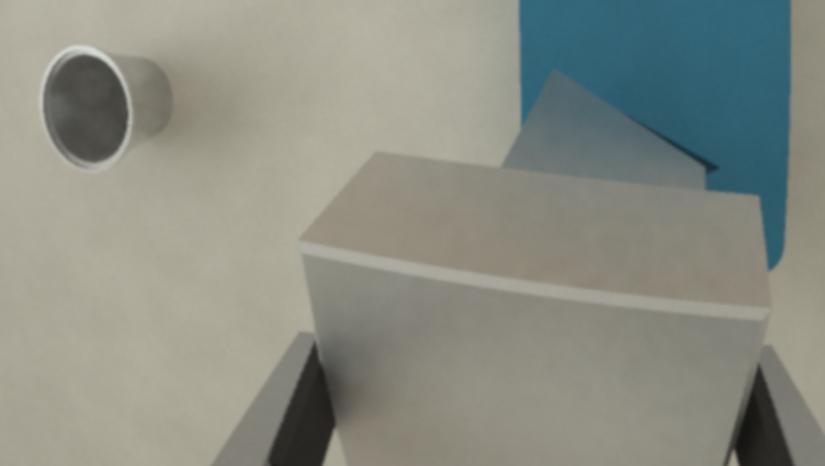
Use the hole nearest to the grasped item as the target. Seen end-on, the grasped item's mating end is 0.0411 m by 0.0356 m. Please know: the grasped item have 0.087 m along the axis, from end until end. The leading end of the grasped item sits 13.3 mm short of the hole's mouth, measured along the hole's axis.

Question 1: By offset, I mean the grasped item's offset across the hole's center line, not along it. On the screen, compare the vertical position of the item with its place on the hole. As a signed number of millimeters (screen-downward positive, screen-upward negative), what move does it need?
+6 mm
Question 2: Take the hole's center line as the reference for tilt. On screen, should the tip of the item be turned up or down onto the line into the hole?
down
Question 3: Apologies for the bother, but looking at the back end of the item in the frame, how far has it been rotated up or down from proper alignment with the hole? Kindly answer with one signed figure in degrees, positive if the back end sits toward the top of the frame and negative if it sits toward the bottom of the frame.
-16°
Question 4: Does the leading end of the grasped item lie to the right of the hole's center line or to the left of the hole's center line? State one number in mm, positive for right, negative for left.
-6
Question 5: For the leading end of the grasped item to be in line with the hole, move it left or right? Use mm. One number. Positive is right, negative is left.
6
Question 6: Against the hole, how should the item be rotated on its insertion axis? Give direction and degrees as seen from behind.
Anticlockwise 5°
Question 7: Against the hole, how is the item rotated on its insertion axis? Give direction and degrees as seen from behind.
Clockwise 5°
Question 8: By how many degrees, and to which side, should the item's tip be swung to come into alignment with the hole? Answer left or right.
8 degrees, left
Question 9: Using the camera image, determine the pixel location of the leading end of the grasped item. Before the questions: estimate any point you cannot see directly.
(602, 154)
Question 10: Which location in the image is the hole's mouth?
(624, 169)
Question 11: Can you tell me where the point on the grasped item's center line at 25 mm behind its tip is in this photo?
(587, 210)
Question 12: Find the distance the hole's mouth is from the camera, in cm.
18.3 cm
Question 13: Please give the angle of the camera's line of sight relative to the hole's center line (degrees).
12 degrees
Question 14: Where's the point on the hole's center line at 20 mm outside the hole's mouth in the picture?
(627, 188)
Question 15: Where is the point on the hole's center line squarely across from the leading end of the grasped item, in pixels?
(626, 181)
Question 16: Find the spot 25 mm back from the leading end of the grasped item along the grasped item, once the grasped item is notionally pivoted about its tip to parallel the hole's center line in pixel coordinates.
(604, 178)
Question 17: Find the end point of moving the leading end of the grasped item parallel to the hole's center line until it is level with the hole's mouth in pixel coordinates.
(601, 144)
